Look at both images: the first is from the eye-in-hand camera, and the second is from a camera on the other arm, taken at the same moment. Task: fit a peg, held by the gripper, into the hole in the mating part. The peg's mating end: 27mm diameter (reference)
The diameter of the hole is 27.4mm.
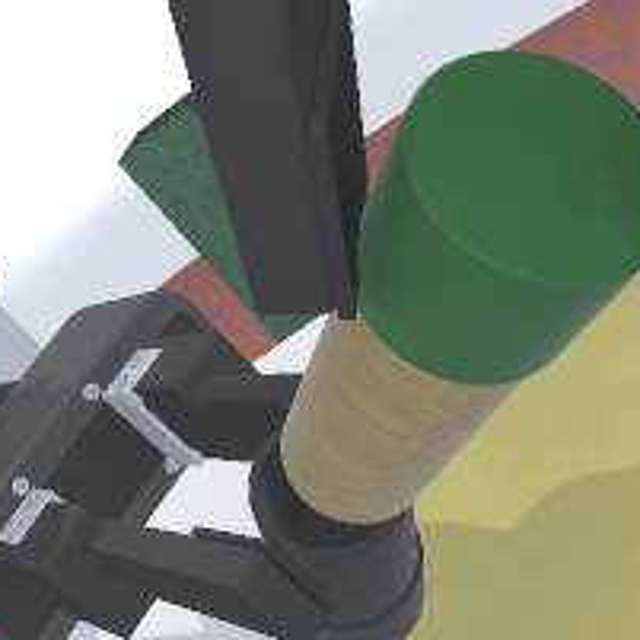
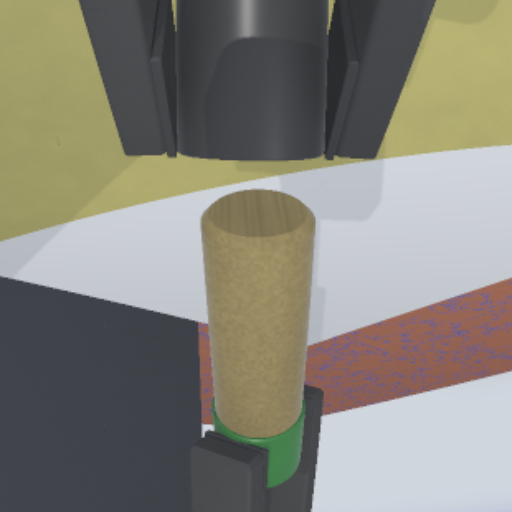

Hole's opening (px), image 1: [329, 482]
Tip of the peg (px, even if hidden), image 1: [355, 453]
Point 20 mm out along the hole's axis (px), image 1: [319, 433]
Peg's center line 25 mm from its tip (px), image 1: [387, 401]
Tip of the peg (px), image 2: [258, 211]
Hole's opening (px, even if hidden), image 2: [250, 152]
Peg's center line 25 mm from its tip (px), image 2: [258, 295]
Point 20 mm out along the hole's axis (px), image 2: [249, 239]
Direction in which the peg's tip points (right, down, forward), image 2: [-0.03, -0.69, -0.72]
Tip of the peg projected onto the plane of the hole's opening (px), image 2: [259, 149]
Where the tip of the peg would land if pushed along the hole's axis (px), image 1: [360, 487]
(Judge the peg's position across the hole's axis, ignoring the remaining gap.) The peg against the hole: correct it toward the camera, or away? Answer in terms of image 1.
away
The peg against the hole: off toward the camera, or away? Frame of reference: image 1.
toward the camera
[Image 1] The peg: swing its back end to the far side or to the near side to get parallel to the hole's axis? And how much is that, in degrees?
10 deg to the far side
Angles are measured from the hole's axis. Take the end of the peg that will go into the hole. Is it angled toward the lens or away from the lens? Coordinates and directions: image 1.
Away from the lens
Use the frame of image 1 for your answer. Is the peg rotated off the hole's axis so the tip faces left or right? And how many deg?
14 deg left
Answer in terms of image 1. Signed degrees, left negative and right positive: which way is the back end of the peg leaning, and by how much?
+14°
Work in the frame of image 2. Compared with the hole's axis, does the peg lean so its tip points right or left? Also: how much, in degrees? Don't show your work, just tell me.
1 deg left
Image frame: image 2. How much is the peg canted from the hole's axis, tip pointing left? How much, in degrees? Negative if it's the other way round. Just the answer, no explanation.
+1
